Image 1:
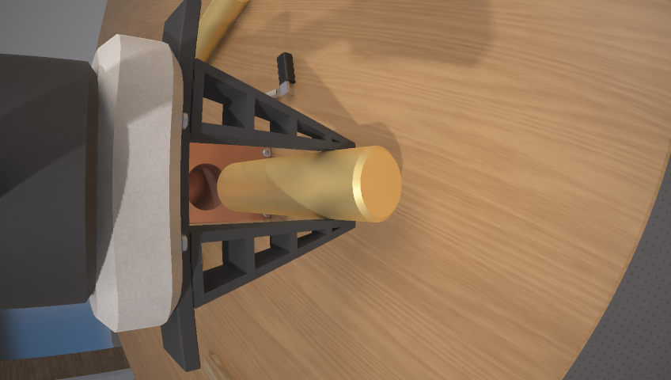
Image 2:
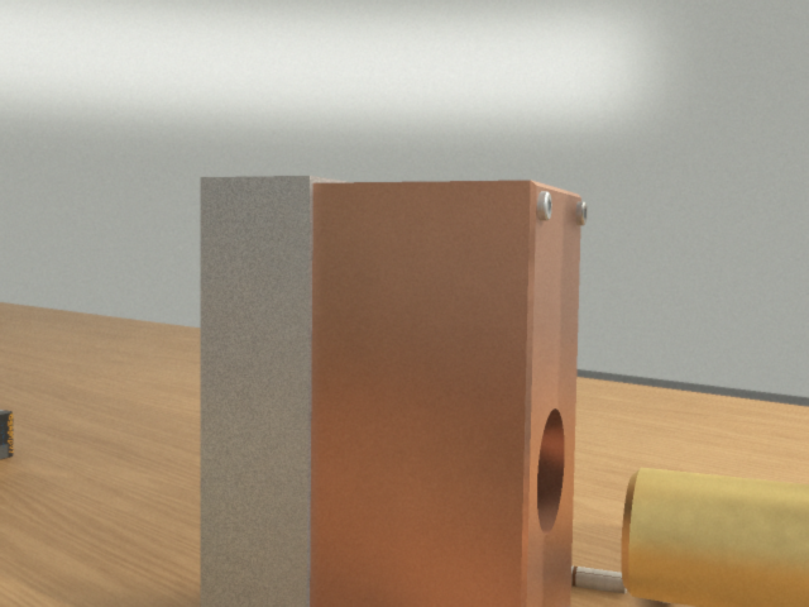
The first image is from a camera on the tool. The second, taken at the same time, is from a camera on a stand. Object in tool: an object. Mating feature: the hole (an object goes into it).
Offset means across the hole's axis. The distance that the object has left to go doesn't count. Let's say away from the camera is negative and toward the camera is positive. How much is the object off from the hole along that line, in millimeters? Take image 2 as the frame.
-3 mm
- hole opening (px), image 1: [206, 186]
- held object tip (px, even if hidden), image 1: [237, 187]
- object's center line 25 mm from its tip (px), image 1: [258, 186]
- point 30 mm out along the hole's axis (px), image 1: [227, 186]
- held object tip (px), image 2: [629, 530]
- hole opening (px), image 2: [551, 470]
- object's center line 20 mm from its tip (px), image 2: [716, 541]
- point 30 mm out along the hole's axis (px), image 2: [677, 484]
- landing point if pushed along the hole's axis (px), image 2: [550, 520]
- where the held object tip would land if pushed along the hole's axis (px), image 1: [223, 187]
